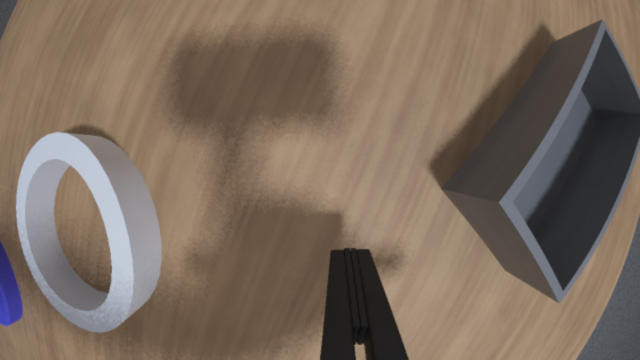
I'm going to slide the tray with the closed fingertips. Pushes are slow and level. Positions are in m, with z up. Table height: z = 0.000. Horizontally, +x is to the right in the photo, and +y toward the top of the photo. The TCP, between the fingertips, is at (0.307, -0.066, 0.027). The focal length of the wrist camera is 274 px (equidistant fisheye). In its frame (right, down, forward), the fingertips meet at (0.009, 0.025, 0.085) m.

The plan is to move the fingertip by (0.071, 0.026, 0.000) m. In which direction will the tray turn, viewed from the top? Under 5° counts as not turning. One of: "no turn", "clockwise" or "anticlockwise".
no turn
